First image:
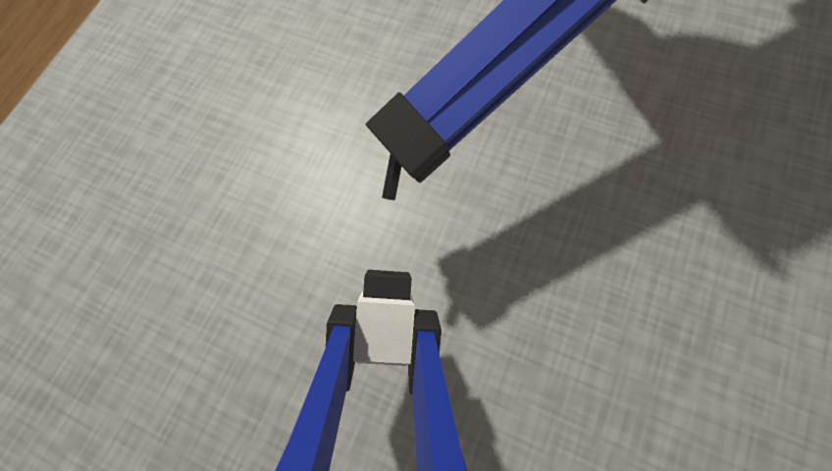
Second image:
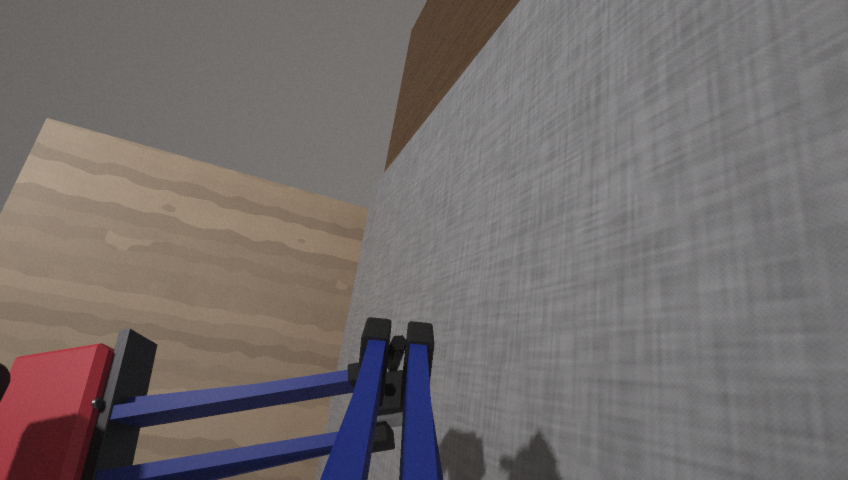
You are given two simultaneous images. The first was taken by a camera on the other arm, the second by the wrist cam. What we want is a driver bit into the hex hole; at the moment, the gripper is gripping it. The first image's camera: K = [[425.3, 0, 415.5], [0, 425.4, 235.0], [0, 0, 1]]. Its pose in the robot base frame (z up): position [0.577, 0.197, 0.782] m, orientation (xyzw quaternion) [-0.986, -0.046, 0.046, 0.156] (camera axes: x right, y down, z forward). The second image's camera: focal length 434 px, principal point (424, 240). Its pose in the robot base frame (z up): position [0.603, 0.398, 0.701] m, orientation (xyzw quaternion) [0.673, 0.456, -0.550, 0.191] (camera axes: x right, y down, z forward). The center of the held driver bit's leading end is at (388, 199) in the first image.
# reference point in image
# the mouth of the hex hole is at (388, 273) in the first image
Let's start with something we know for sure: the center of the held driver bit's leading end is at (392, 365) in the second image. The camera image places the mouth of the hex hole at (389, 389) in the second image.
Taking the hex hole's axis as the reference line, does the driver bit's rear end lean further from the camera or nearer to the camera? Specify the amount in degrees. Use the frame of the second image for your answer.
6° nearer
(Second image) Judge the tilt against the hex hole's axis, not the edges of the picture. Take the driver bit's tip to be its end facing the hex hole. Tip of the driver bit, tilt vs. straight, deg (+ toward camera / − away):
-6°
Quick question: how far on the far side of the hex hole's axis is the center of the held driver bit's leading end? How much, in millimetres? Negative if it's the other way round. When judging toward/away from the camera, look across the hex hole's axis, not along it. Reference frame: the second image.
+2.0
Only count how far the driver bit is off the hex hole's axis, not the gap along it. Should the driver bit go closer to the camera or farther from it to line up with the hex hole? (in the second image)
Closer
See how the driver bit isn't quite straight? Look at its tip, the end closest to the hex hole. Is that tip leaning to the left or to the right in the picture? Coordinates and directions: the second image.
Left
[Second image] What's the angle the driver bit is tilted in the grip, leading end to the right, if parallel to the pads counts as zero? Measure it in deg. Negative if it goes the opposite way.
-3
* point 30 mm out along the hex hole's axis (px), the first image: (395, 184)
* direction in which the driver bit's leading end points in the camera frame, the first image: [-0.19, 0.98, -0.01]
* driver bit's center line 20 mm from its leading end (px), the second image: (396, 351)
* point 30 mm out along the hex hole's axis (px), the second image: (391, 365)
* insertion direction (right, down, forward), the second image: [-0.09, 0.56, 0.82]
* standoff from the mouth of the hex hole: 24.9 mm
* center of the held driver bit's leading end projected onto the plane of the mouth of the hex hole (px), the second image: (390, 384)
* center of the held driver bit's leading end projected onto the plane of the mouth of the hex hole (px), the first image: (383, 272)
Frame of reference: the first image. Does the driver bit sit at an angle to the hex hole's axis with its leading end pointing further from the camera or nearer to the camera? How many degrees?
1° nearer
